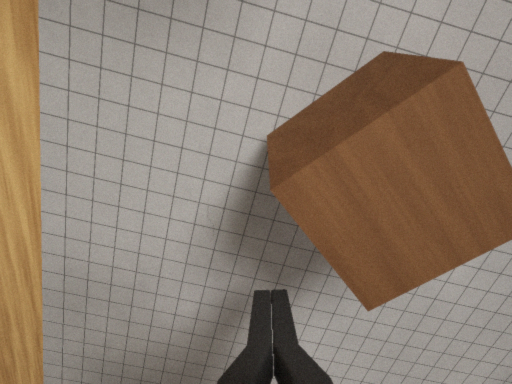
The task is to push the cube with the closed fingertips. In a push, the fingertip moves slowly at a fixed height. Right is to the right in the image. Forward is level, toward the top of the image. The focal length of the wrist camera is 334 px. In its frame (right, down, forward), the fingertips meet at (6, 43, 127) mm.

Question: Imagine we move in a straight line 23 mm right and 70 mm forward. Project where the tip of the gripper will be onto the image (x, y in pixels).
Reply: (355, 123)

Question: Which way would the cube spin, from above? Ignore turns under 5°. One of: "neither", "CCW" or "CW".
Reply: CW

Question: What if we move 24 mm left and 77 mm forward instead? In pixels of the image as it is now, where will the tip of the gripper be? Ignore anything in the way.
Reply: (191, 96)
